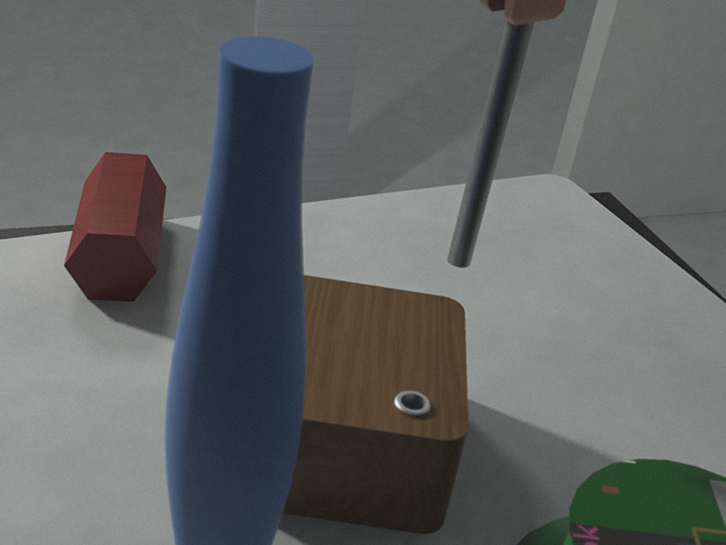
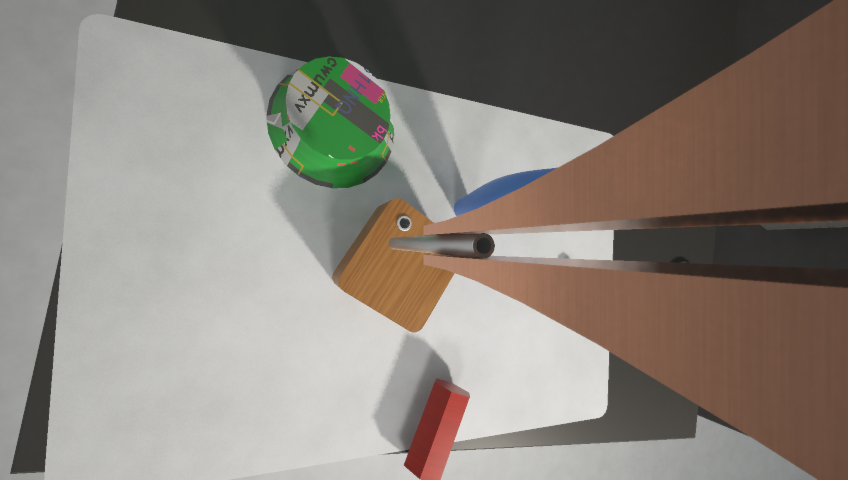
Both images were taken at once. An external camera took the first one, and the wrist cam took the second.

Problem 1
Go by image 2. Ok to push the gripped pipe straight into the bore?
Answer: Not yet. Tilt the gripped pipe's tail end 3 degrees away from the viewer, pivoting on its tip. Move the gripped pipe 11 mm toward the top of the picture and 18 mm away from the viewer. Then guide it straight in.
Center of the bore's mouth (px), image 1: [413, 401]
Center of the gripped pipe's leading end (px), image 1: [458, 261]
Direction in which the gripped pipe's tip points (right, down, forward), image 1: [-0.17, 0.85, 0.50]
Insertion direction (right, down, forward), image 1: [-0.14, 0.83, 0.54]
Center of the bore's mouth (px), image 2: [404, 223]
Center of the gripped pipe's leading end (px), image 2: [394, 243]
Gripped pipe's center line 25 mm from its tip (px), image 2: [406, 243]
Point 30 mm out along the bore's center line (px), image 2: [421, 219]
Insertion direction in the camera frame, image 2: [-0.36, 0.01, 0.93]
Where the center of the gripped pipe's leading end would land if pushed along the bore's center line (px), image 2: [379, 243]
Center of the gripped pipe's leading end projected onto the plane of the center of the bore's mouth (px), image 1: [436, 359]
